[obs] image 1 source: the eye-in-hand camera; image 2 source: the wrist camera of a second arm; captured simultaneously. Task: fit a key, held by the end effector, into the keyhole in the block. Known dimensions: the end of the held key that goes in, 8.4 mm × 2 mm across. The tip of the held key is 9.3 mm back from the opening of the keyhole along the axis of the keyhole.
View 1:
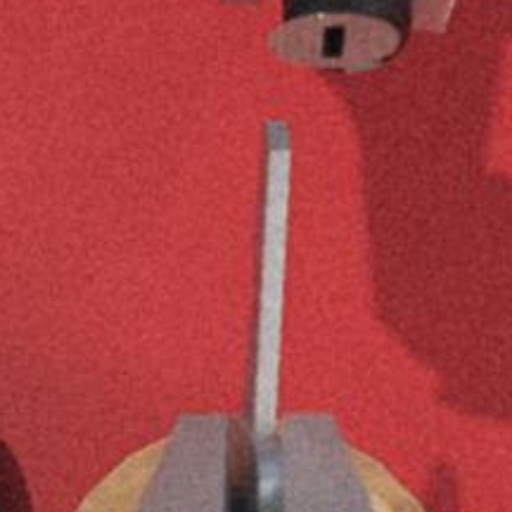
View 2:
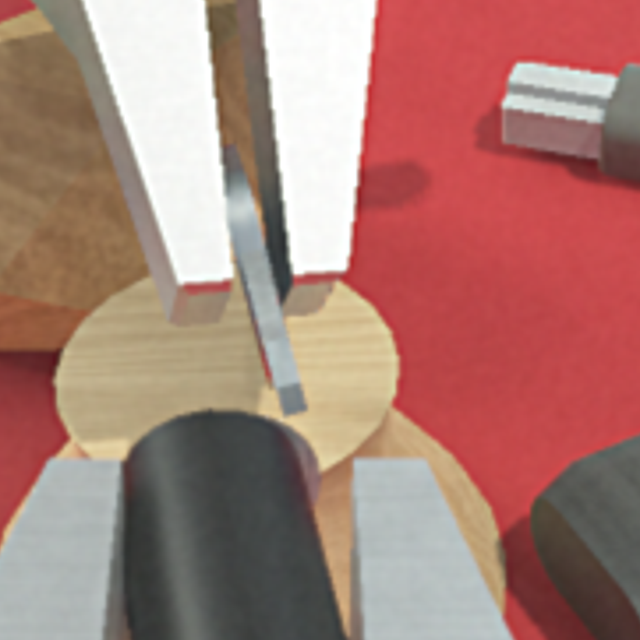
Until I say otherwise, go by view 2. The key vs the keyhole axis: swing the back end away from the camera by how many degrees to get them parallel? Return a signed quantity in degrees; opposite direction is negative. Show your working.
Leading end at (292, 399)
50 mm back along its center line: (247, 247)
If it were straight, that would be at (210, 98)
The difference has a component of 138.6 px farther from the camera
At about 8.29 px/mm, that's 138.6 / 8.29 = 16.7 mm
Its back end leans asin(16.7 / 50) = 20° that way, so its leading end points closer to the camera
=> -20
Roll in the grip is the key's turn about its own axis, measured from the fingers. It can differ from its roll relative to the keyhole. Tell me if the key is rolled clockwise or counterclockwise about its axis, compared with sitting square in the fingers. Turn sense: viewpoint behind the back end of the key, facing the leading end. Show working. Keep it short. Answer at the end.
Across its leading end, its midline runs from (279, 403) to (304, 396)
Square in the fingers, that would run from (279, 400) to (305, 398)
So it's rolled about 11° clockwise
=> Clockwise
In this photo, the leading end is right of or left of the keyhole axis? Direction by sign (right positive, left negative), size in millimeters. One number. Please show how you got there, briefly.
Leading end at (292, 399), keyhole at (226, 488)
Gap along the axis ≈ 9.3 mm
Pushed straight in, it lands at (312, 474)
Its miss has a component of 86.5 px right
Scale that way ≈ 13.33 px/mm
Offset = 86.5 / 13.33 = 6.5 mm
=> 6.5
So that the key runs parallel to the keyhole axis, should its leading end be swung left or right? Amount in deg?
0°
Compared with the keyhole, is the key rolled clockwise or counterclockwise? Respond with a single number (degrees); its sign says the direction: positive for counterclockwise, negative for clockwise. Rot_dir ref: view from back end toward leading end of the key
-12
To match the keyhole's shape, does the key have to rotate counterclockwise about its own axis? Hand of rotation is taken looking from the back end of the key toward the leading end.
Yes
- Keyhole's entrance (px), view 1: (333, 41)
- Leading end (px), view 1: (273, 121)
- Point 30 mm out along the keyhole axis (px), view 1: (339, 315)
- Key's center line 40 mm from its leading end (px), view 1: (252, 499)
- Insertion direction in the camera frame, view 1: [-0.01, -0.95, 0.32]
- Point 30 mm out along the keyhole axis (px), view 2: (180, 268)
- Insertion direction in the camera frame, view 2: [0.15, 0.48, -0.86]
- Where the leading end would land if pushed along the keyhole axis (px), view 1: (273, 40)
